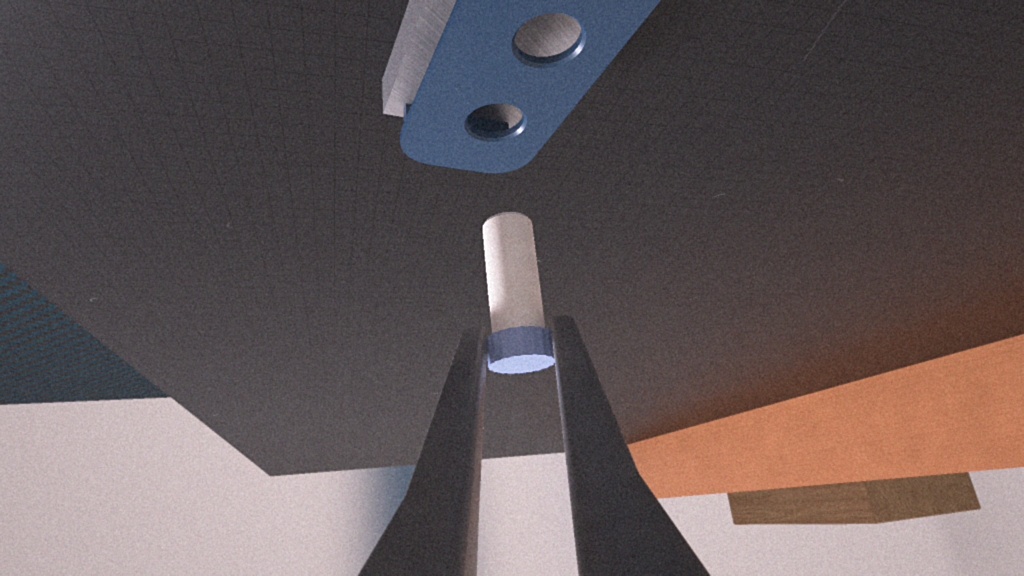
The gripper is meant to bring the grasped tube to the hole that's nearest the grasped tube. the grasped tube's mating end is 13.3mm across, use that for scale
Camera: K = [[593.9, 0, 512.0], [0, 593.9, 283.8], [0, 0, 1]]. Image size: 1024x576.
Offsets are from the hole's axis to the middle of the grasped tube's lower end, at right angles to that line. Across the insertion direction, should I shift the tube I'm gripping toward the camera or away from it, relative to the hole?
I should shift it toward the camera.
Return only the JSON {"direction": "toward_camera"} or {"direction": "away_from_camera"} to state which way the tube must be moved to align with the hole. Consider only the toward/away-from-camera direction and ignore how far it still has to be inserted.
{"direction": "toward_camera"}
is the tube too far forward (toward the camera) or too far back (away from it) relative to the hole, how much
too far back, 4.8 mm
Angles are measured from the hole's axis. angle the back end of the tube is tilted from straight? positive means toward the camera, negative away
+2°
